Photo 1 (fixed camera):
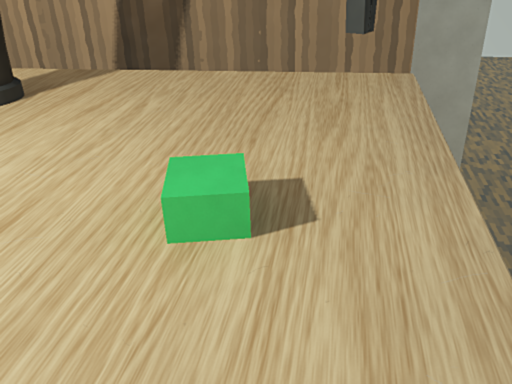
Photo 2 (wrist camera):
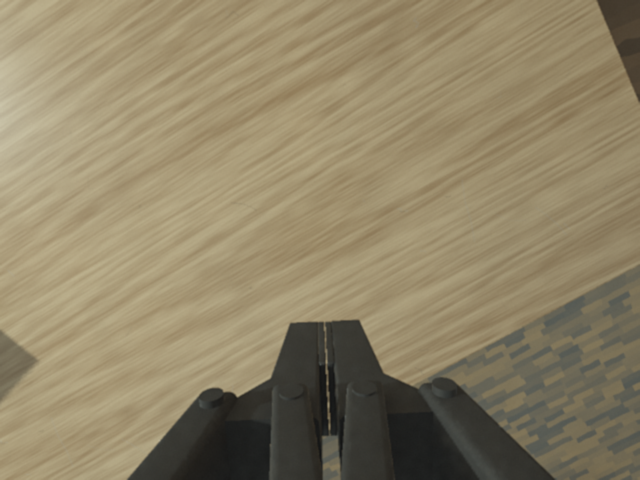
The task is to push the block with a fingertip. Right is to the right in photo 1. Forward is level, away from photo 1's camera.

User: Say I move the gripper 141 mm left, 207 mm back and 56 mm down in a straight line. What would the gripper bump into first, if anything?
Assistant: The block
